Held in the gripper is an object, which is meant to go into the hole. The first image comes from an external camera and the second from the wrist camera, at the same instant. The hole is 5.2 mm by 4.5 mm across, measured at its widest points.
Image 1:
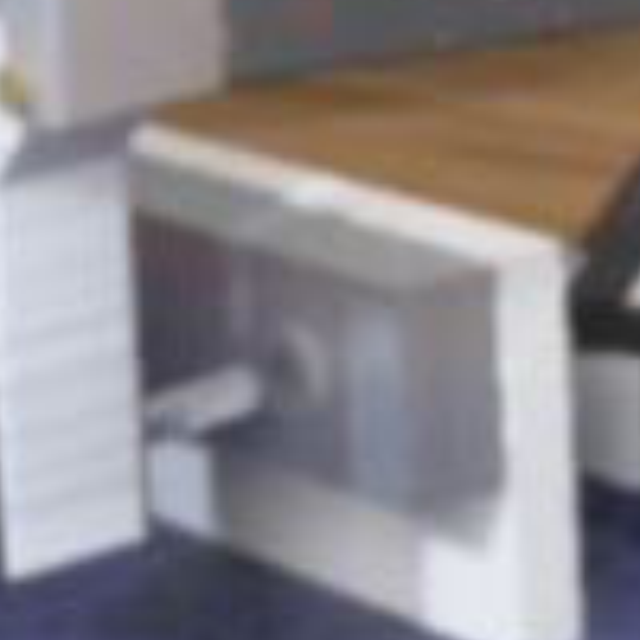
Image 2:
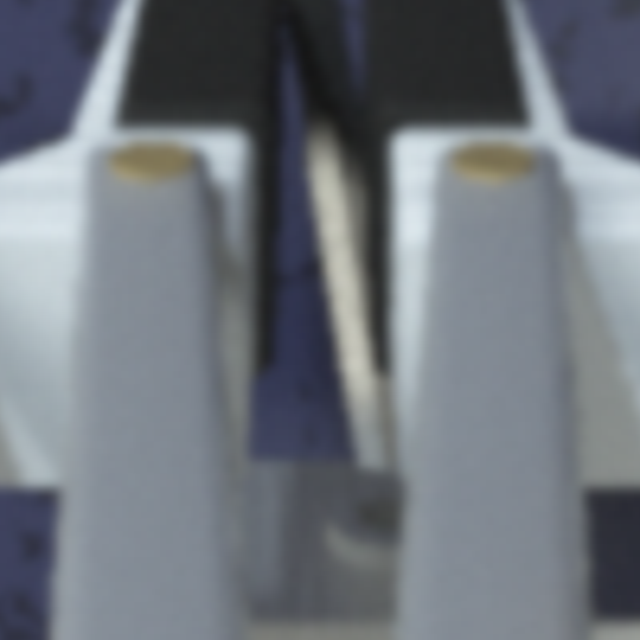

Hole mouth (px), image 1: [281, 372]
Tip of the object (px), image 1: [245, 389]
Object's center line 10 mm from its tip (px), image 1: [169, 416]
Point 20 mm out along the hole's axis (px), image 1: [107, 419]
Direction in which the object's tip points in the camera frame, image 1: [0.79, -0.20, 0.58]
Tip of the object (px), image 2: [387, 457]
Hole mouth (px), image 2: [387, 513]
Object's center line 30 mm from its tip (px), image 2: [326, 82]
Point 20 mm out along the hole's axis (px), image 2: [389, 266]
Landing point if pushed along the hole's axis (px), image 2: [387, 508]
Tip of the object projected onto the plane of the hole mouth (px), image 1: [282, 379]
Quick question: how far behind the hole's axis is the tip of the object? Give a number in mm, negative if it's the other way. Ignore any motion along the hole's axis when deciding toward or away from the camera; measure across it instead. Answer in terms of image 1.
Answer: +0.2
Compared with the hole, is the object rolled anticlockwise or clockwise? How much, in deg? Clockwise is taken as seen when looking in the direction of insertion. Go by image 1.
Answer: Can't tell exactly from this view: somewhere between 4° clockwise and 26° anticlockwise. I'd look again from closer, or from another side.
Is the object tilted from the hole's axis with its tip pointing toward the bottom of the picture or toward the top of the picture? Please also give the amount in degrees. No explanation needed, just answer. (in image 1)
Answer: Up, 3°
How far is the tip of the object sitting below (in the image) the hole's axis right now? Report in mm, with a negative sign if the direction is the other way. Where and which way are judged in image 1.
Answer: +0.6
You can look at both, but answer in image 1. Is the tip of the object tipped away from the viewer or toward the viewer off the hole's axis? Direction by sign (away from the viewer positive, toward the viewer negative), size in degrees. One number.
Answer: +8
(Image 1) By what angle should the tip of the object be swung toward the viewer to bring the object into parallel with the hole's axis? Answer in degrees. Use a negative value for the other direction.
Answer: +8
